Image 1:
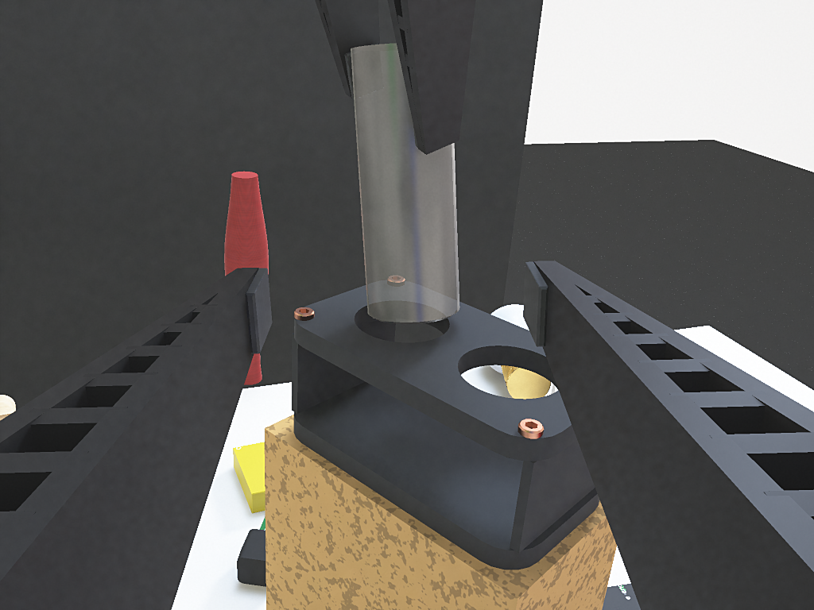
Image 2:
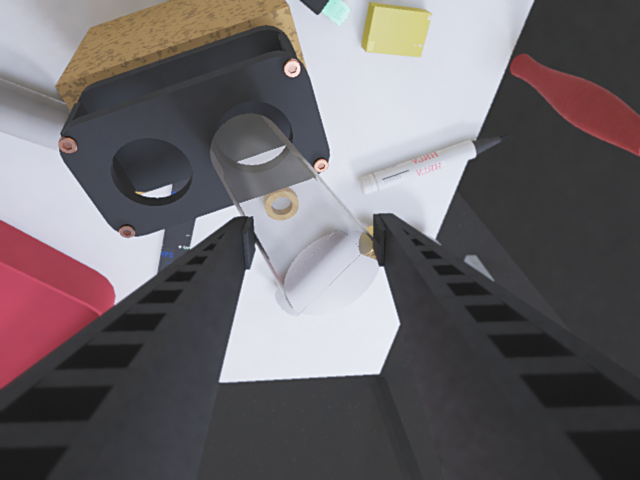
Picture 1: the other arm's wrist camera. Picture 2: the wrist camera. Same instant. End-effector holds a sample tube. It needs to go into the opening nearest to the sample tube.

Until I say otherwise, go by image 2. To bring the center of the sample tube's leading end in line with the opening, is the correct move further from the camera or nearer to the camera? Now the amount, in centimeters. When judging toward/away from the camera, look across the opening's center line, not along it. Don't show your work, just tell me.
0.1 cm nearer

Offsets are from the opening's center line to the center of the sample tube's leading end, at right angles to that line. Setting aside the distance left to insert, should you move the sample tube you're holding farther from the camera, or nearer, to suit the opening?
Nearer

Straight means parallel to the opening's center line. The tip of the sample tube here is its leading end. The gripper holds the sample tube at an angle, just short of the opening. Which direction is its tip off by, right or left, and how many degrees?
Left, 12 degrees

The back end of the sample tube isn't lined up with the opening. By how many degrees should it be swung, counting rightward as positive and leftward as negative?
-12°
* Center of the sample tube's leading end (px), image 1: [413, 312]
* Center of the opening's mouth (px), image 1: [402, 320]
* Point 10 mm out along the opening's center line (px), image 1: [404, 291]
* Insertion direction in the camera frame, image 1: [-0.07, 0.91, 0.42]
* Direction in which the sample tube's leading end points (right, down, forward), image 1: [0.05, 0.97, 0.26]
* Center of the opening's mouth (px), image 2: [254, 138]
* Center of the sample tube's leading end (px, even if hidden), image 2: [246, 148]
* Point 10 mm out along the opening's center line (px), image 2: [257, 150]
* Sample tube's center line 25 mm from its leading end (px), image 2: [267, 179]
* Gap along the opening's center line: 0.4 cm
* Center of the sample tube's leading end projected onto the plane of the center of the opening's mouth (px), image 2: [245, 143]
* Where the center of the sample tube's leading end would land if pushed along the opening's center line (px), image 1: [412, 324]

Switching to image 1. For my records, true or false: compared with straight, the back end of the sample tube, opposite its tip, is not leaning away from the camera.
False

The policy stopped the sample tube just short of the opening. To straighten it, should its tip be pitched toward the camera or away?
Its tip should be pitched away from the camera.
